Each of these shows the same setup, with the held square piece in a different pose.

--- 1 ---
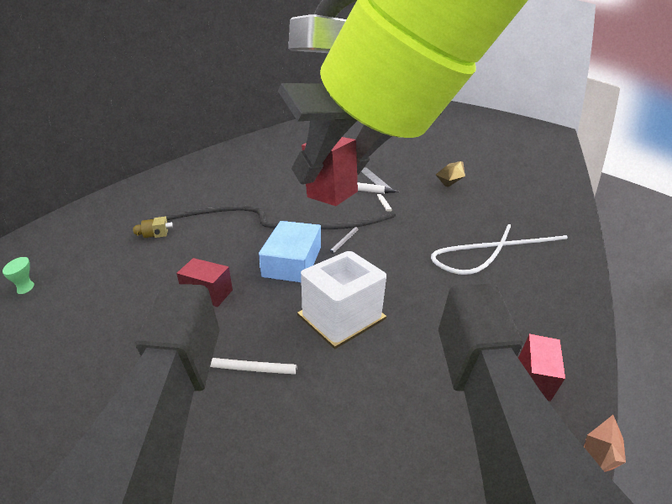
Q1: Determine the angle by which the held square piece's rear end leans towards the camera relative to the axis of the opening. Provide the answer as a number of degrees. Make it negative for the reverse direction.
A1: 3
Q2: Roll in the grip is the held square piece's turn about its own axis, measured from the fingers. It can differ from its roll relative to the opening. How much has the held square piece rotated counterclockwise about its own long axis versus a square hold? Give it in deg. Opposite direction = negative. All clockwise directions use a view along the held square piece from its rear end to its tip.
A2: 13
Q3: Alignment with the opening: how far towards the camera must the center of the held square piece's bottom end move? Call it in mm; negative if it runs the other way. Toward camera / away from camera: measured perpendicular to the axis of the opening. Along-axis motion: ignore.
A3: 11.5

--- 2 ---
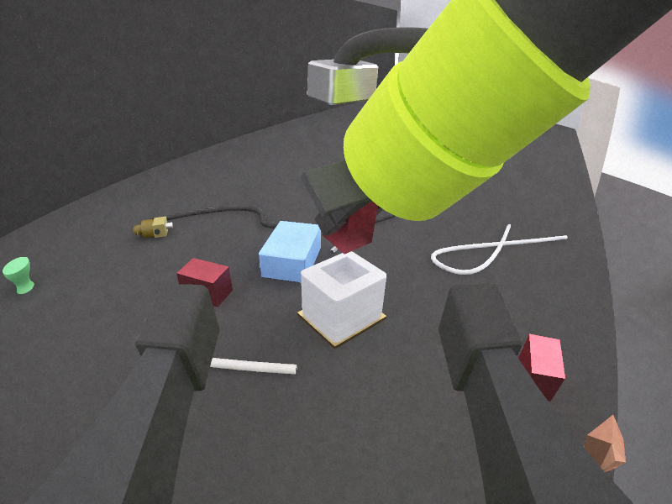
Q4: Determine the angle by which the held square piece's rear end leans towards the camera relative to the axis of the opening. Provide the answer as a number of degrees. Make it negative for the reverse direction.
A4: 7
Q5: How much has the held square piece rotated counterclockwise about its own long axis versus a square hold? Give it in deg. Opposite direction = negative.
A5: 0
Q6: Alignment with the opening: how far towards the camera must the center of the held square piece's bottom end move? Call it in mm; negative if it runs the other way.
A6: 2.5

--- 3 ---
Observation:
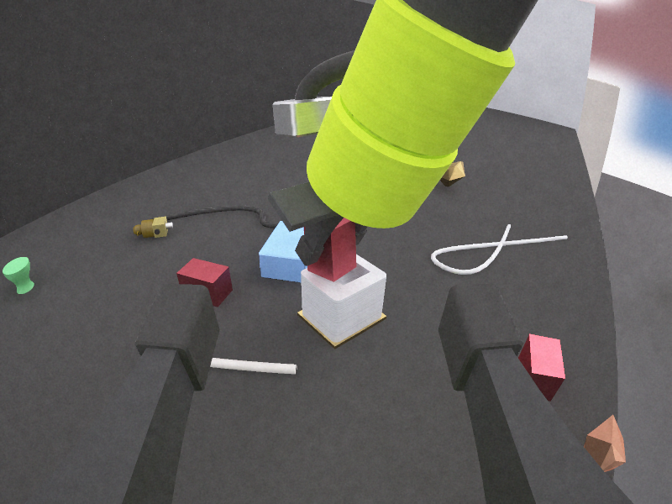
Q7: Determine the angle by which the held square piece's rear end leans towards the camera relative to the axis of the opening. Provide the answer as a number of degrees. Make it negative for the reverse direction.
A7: -4
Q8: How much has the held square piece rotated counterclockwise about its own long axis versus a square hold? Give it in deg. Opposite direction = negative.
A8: 10
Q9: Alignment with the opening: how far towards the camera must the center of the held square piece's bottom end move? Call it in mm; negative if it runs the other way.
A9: -4.3

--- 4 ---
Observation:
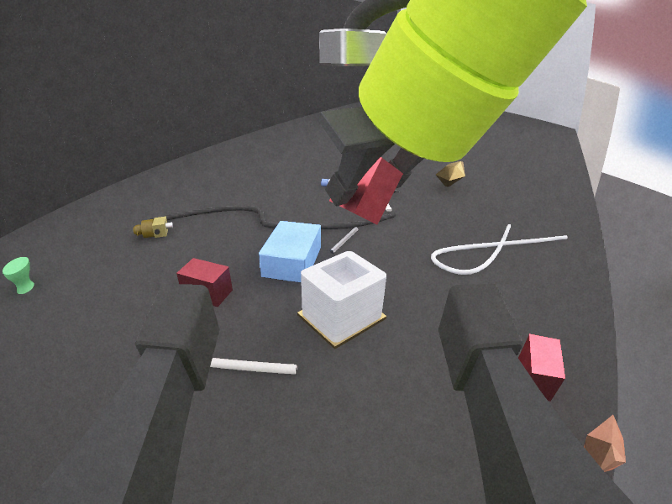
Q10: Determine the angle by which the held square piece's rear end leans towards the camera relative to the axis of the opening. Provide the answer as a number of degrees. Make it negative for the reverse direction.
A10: -26
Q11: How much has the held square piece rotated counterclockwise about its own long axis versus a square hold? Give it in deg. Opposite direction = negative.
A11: 1
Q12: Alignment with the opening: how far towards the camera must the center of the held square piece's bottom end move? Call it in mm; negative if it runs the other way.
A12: -6.4

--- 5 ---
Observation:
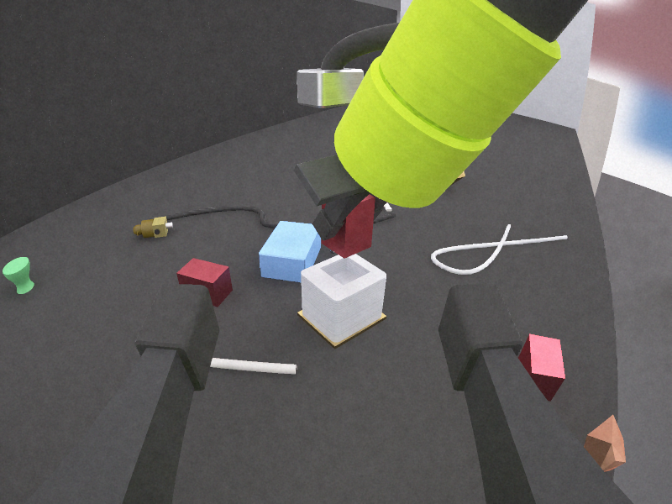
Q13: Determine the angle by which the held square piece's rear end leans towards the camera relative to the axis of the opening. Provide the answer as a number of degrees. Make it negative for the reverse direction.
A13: 0
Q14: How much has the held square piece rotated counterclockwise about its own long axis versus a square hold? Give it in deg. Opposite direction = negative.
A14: 0
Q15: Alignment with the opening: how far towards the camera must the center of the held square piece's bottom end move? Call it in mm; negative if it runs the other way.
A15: 0.0

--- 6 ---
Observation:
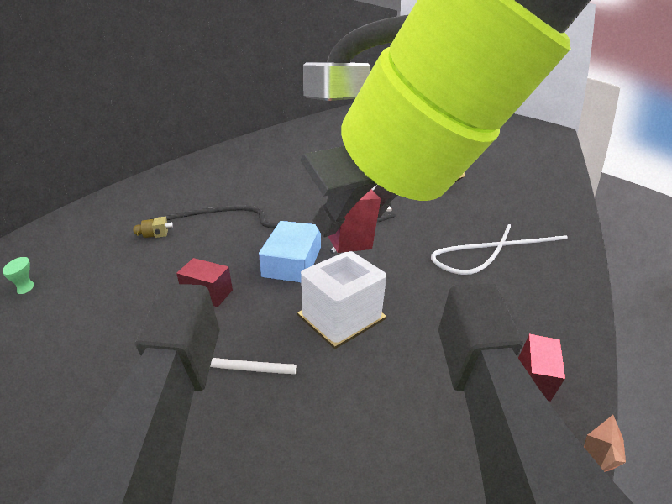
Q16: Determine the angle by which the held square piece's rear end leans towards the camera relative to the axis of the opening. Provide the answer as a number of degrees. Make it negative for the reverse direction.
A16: 1
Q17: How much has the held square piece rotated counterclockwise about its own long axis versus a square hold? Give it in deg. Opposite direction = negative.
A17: -21
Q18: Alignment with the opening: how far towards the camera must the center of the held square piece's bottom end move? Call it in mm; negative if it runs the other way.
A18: -2.0

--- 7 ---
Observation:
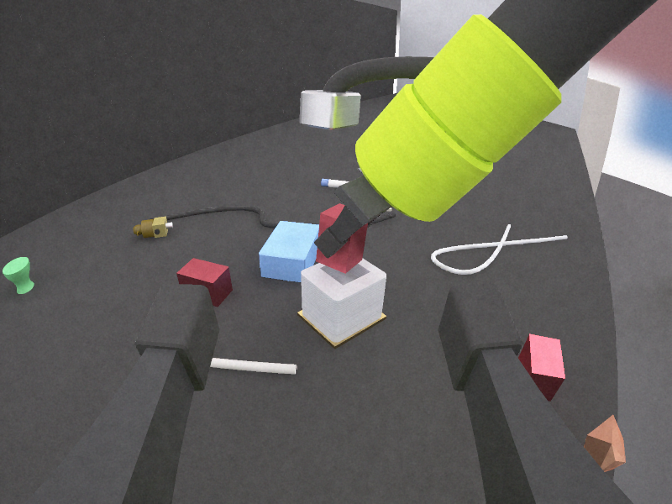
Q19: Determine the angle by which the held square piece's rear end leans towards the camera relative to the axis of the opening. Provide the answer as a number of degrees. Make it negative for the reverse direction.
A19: -3
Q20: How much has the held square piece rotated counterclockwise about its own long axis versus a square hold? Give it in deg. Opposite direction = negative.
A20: 0
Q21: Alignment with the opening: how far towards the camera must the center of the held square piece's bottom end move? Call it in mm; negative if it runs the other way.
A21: 3.4

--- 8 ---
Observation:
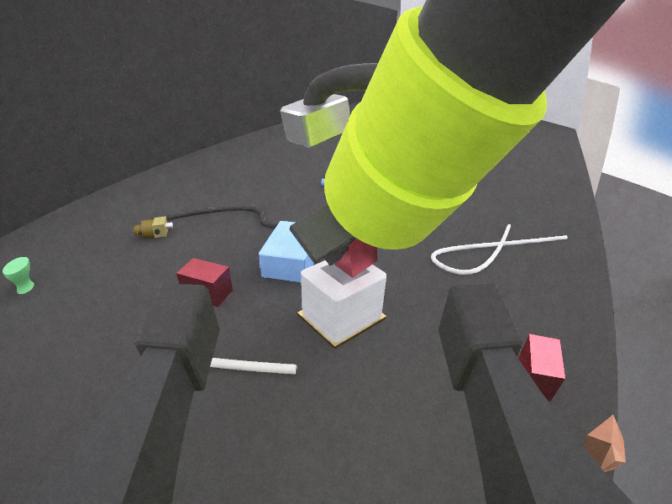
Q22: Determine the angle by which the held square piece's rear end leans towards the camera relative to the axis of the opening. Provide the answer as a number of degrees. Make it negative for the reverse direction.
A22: 9
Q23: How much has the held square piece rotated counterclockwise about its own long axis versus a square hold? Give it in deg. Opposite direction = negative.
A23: 0
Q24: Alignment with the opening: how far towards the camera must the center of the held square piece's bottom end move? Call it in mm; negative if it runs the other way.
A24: 6.6
